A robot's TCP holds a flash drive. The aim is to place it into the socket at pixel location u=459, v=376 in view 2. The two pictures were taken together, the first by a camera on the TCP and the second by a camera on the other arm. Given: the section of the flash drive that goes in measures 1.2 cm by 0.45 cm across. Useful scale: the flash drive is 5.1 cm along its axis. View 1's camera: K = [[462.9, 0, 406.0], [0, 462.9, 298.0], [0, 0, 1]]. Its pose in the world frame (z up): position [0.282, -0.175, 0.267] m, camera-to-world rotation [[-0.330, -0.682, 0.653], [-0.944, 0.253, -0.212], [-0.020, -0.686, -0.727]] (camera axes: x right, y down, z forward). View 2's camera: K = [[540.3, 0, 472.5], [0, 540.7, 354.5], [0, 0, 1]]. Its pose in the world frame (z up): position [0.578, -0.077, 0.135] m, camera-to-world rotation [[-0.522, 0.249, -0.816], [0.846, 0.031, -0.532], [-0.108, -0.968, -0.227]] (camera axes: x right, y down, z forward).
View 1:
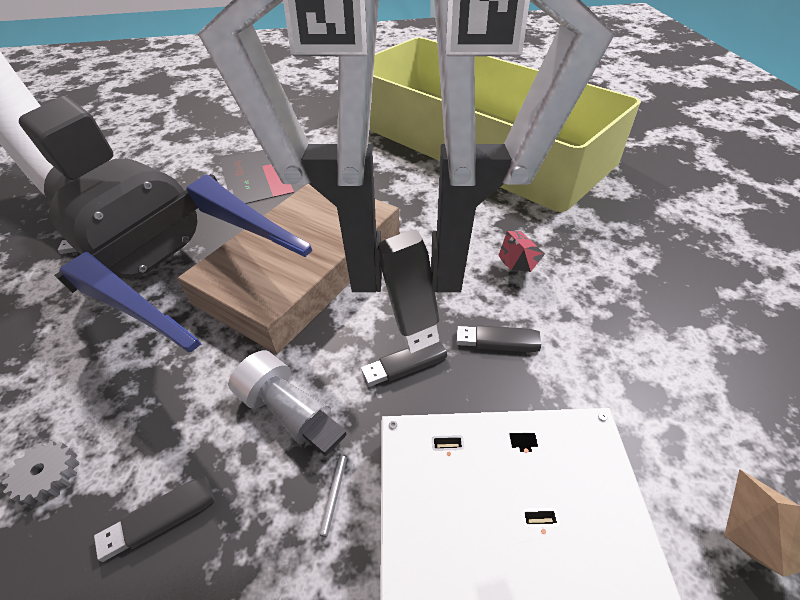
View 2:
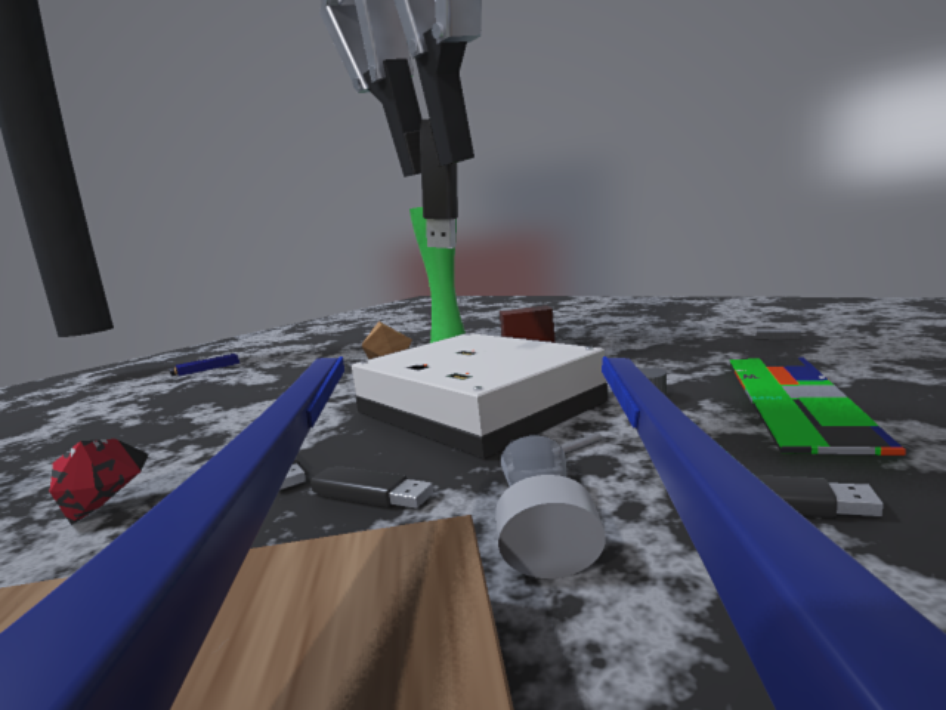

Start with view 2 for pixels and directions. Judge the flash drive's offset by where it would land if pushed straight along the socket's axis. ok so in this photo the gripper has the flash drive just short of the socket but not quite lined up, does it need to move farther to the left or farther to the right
farther to the right
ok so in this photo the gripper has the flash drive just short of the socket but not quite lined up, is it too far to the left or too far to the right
too far to the left
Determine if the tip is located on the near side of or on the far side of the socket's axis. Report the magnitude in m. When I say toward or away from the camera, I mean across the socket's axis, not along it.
0.0150 m to the near side
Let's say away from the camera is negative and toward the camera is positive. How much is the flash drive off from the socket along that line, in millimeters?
+15.0 mm
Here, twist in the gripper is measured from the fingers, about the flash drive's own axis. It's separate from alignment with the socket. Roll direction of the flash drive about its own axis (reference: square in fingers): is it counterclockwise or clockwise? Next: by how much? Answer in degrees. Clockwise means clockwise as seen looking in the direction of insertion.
22° counterclockwise
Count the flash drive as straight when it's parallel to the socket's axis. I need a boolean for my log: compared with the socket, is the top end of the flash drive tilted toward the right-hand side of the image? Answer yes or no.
yes
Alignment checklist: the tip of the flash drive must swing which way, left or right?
right
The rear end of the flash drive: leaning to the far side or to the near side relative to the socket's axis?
near side
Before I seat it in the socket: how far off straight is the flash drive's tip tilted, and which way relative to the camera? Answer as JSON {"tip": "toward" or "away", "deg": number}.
{"tip": "away", "deg": 6}
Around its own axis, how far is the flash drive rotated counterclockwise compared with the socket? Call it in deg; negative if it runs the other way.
20
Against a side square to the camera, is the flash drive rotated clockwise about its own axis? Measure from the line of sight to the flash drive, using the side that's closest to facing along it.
yes
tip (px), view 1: (423, 343)
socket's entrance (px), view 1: (447, 442)
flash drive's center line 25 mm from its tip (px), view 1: (413, 299)
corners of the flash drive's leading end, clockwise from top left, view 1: (406, 345), (435, 333), (439, 341), (410, 353)
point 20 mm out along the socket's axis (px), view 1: (449, 421)
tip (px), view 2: (441, 246)
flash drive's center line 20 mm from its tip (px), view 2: (439, 198)
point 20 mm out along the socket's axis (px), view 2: (454, 336)
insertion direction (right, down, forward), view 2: [0.11, 0.97, 0.23]
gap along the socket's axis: 0.0624 m
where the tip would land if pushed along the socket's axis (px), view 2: (457, 385)
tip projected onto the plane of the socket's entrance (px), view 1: (422, 424)
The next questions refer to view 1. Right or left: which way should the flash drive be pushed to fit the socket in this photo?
It should be pushed to the right.
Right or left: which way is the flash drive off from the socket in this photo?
It's off to the left.
